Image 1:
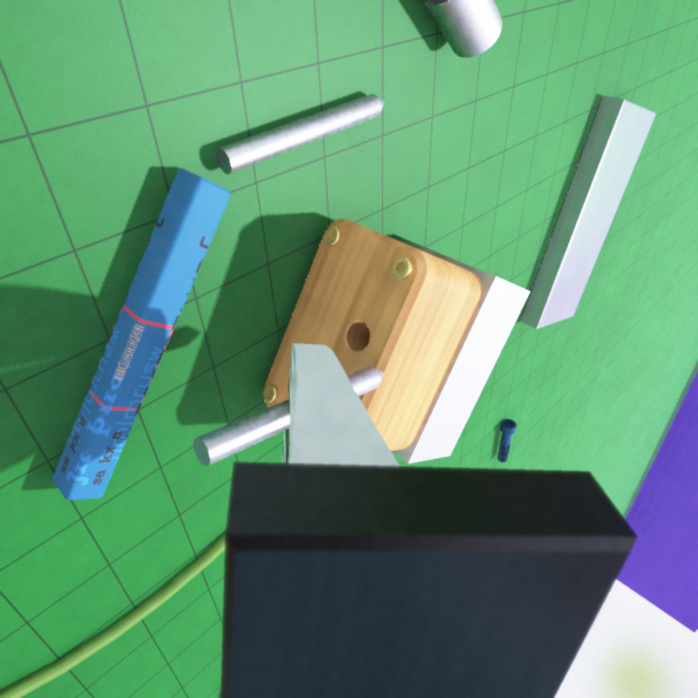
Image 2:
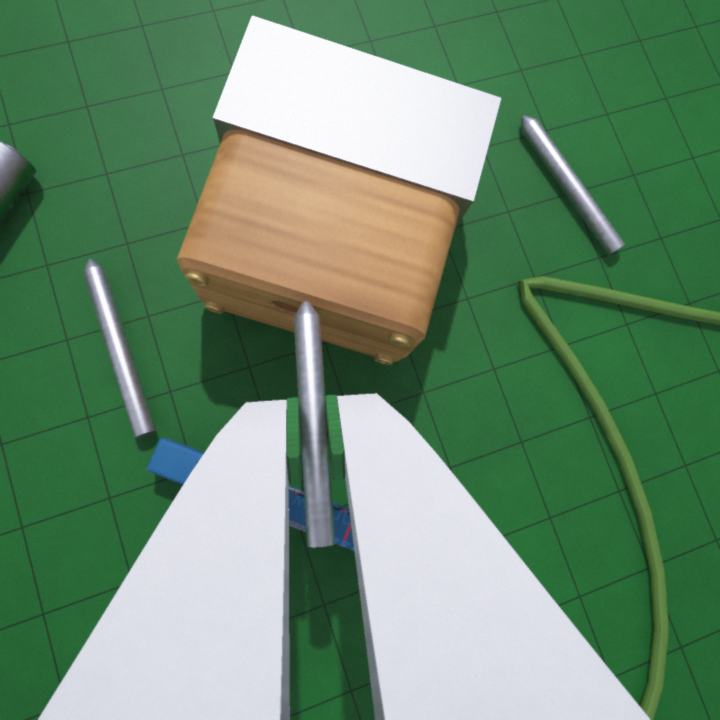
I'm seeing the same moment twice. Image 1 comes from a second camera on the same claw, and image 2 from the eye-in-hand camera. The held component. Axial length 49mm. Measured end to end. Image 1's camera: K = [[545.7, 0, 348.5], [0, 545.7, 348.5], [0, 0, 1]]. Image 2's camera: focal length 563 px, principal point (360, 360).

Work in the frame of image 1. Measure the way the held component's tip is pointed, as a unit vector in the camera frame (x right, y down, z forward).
[0.69, -0.26, 0.67]
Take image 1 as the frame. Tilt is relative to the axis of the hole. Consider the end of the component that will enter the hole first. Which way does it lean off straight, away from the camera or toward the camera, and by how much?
Toward the camera, 7°
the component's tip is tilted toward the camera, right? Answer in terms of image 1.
yes
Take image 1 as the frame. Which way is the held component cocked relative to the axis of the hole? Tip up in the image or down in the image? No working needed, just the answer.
up
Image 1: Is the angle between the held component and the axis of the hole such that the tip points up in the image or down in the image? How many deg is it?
up, 19 degrees
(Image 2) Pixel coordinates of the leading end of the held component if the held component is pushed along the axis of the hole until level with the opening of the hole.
(306, 300)
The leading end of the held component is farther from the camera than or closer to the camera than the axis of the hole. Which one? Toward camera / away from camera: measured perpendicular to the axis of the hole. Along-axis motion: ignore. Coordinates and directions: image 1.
closer
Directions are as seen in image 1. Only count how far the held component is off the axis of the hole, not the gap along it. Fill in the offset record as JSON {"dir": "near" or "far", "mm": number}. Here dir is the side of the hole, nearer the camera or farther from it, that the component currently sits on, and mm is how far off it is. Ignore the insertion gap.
{"dir": "near", "mm": 9}
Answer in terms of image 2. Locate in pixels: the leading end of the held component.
(305, 302)
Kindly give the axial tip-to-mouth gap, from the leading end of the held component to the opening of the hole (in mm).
0 mm
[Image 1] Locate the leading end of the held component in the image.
(381, 373)
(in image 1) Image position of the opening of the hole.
(357, 336)
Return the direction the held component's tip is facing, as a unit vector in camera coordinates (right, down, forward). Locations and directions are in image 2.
[-0.08, -0.98, 0.18]
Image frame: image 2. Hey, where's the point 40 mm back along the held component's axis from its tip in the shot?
(318, 496)
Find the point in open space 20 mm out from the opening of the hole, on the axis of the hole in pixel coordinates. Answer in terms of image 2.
(259, 390)
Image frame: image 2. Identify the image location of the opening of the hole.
(286, 308)
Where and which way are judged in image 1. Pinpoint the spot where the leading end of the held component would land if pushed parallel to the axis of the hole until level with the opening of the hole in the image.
(382, 373)
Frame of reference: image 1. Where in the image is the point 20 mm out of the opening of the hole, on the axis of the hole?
(303, 328)
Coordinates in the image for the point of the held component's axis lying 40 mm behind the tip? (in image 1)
(244, 433)
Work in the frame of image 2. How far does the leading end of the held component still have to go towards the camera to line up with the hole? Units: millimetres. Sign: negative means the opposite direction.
-11
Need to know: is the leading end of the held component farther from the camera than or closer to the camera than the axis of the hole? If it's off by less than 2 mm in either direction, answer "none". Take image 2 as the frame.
closer
